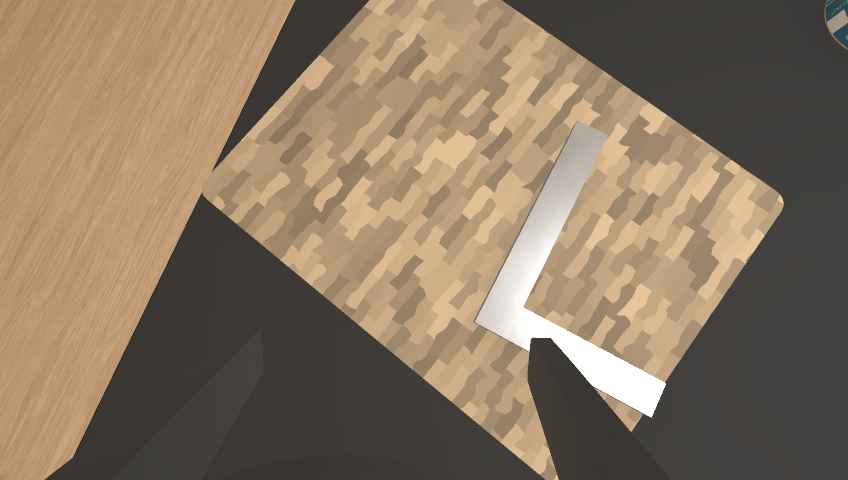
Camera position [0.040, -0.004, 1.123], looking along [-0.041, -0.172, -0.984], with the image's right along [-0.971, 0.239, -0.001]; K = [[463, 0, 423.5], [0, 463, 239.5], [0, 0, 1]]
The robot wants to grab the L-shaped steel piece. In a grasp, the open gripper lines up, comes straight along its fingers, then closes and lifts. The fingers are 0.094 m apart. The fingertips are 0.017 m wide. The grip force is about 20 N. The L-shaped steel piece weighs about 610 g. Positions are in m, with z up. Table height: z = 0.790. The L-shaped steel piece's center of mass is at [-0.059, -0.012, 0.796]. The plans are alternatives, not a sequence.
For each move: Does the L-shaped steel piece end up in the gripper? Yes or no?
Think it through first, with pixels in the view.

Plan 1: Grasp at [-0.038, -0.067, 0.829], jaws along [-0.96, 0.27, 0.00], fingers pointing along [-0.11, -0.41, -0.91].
Open fingertips: [446, 197] and [589, 201]
Their height above the table: 0.039 m
Way in: clear.
Between the pads: nothing. They close 0.026 m short of it.
Answer: No

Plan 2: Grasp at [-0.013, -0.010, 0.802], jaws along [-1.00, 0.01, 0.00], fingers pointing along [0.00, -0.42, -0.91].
Open fingertips: [430, 312] and [562, 280]
Their height above the table: 0.012 m
Way in: clear.
The fingers overlap it by 0.003 m from their tips.
They meet a corner or a slope.
That's too steep for friction to hold.
Answer: No
